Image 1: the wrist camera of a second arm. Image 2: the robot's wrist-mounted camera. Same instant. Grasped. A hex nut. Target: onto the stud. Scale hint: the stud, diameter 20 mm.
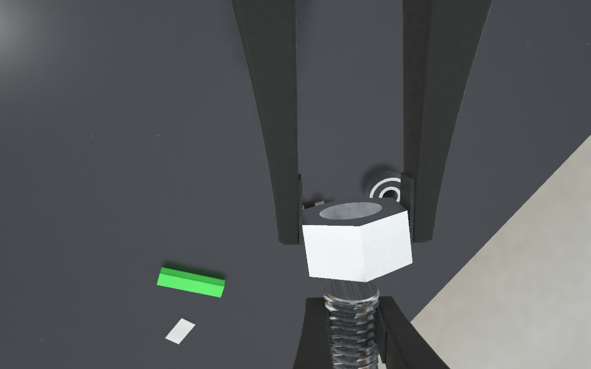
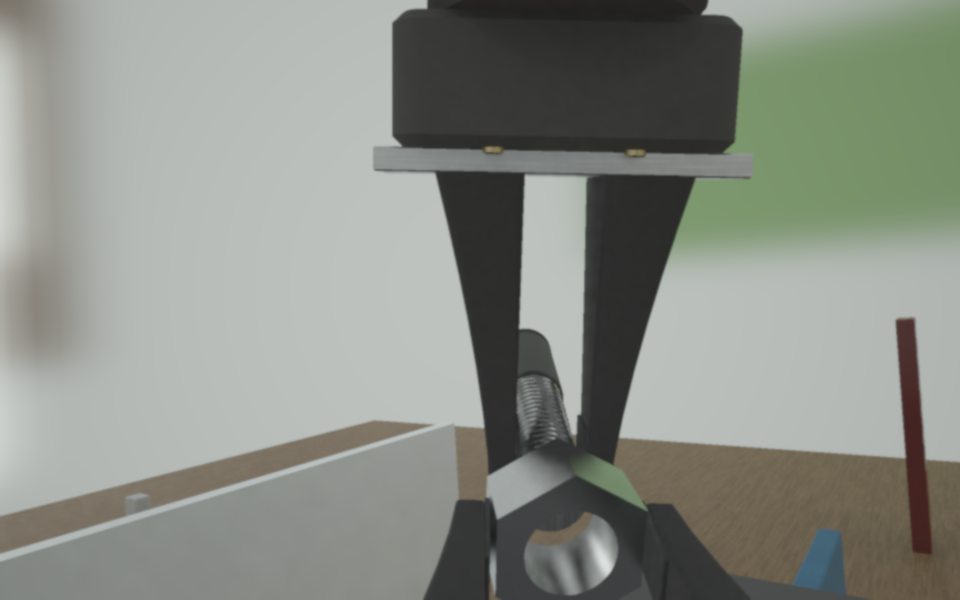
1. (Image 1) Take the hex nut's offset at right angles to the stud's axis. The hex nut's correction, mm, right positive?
-1.7 mm
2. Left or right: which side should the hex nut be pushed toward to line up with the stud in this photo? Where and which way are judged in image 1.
left
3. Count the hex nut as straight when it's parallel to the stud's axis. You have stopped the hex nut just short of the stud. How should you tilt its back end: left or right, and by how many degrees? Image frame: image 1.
Right, 7°
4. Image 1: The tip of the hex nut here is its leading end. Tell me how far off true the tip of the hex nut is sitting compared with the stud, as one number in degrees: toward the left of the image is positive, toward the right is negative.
-7°
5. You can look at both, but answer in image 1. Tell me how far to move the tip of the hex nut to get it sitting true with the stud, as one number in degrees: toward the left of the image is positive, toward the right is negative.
7°
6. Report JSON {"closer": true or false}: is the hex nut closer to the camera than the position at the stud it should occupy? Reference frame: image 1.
{"closer": true}
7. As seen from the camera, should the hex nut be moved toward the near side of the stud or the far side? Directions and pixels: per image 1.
far
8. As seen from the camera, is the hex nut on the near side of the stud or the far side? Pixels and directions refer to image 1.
near
